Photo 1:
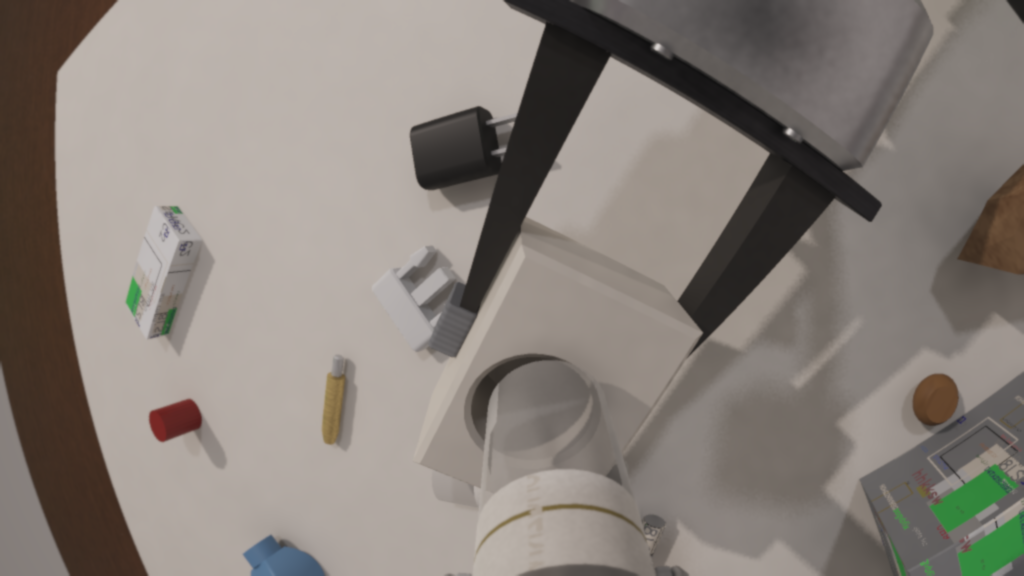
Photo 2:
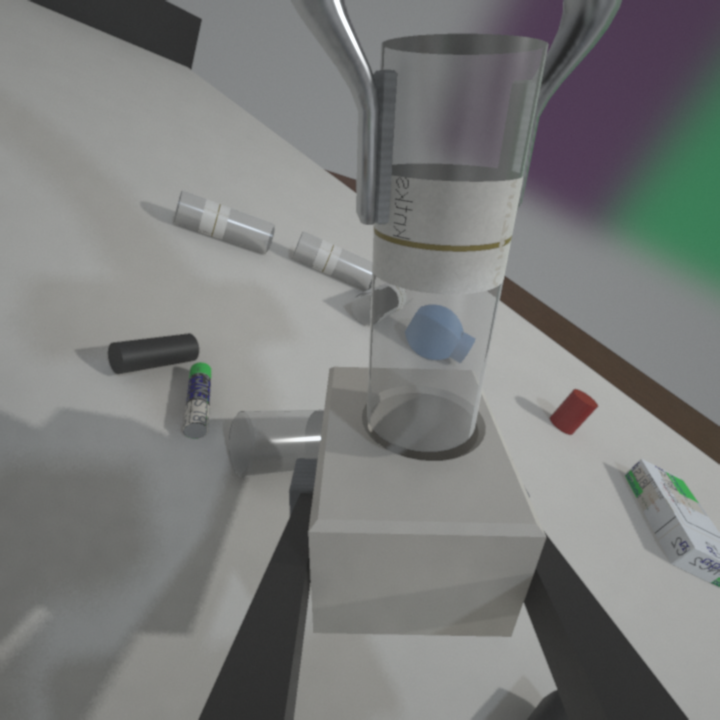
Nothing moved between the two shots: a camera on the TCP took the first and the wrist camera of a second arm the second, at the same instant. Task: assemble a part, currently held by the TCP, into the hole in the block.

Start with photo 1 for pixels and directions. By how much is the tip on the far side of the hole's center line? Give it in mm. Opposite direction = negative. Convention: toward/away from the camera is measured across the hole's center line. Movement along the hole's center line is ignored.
-3.0
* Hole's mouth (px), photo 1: (532, 415)
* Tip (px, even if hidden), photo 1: (547, 411)
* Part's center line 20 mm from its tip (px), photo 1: (552, 463)
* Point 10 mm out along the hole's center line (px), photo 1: (533, 438)
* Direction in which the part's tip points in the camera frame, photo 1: [0.01, -0.32, 0.95]
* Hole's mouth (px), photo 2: (422, 418)
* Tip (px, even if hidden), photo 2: (420, 418)
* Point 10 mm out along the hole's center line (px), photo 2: (426, 387)
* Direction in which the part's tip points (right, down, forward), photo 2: [-0.02, 0.87, 0.50]
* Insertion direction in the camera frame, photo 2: [-0.03, 0.87, 0.49]
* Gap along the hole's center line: 3.3 mm
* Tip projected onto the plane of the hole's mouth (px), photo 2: (418, 428)
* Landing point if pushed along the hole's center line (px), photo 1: (546, 403)
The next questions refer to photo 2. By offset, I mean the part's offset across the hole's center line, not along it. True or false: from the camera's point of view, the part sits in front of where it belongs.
True
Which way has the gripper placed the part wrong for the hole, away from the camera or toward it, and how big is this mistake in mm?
Toward the camera, 4.6 mm.
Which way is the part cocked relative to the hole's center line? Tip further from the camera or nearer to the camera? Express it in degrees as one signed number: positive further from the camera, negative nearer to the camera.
0
